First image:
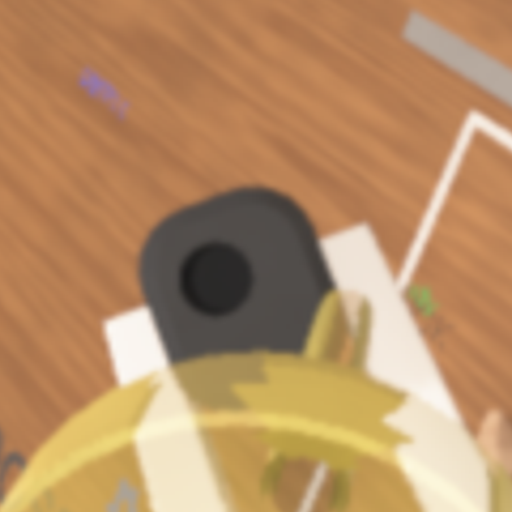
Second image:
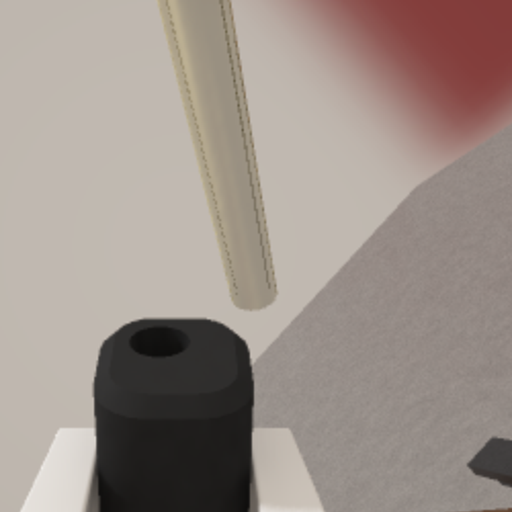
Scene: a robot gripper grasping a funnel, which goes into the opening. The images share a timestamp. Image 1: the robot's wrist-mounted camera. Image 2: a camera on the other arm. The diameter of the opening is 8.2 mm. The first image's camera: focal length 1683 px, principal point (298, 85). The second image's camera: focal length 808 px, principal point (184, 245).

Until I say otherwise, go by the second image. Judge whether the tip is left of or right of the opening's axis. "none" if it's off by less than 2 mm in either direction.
right
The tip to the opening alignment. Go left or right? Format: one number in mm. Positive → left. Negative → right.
12
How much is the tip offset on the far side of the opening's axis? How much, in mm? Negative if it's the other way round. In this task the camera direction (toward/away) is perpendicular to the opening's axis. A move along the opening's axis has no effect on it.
-8
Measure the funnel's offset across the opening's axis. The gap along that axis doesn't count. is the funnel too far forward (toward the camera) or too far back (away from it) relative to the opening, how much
too far forward, 8 mm
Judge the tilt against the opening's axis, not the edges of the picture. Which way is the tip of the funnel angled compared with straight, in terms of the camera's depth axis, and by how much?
Away from the camera, 13°
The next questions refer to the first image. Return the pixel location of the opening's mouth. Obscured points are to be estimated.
(215, 279)
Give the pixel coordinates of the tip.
(346, 315)
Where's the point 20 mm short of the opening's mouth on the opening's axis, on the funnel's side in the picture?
(207, 280)
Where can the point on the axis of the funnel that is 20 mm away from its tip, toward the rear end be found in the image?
(330, 383)
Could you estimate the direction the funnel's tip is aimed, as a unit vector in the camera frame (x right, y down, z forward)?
[0.10, -0.17, 0.98]
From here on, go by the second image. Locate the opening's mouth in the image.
(159, 341)
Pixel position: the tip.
(254, 295)
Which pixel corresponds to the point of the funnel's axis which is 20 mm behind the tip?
(224, 151)
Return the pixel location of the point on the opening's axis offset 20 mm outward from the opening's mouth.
(157, 201)
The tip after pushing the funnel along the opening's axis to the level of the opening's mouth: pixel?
(251, 374)
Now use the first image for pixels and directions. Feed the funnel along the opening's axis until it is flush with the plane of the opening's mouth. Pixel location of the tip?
(342, 312)
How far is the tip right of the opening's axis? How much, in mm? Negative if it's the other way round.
14
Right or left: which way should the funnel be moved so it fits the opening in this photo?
left
